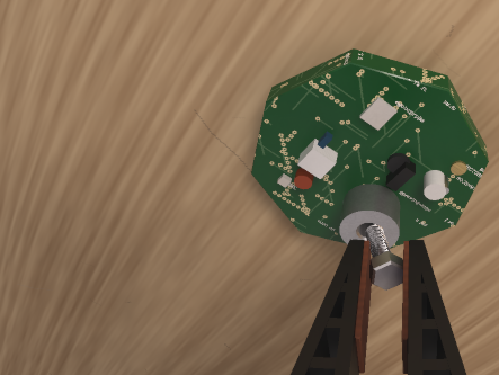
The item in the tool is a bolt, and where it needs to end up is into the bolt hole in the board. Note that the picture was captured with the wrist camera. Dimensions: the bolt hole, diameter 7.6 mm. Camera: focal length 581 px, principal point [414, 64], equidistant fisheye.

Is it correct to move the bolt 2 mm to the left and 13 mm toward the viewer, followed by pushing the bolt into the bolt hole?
No. That move goes the wrong way. Swing the bolt's rear end 12 degrees to the left and 12 degrees away from the viewer, pivoting on its leading end. Move the bolt 2 mm to the left and 13 mm away from the viewer. Then push it straight in.
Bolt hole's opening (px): [369, 232]
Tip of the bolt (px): [374, 231]
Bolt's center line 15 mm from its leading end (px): [383, 259]
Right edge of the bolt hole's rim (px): [380, 233]
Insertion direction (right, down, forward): [0.00, -0.48, 0.88]
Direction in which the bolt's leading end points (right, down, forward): [-0.23, -0.29, 0.93]
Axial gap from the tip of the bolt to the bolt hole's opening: 13 mm
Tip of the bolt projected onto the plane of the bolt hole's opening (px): [376, 205]
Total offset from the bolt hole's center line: 13 mm
